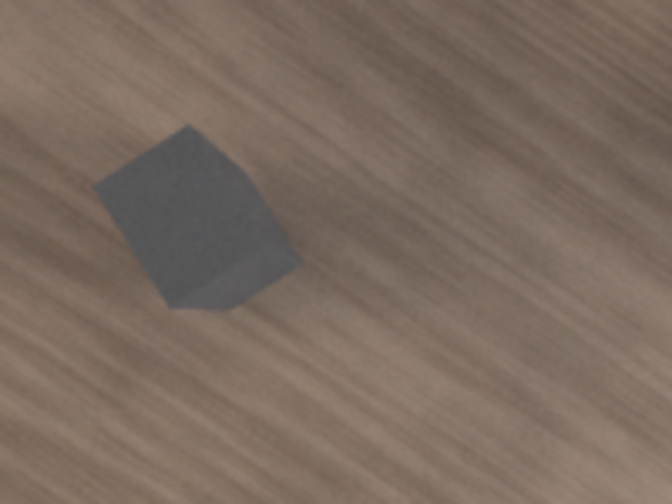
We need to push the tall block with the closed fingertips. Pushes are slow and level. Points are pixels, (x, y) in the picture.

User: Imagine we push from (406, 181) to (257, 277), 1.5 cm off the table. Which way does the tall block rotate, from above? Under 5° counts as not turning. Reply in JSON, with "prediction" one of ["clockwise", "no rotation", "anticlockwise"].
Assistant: {"prediction": "clockwise"}
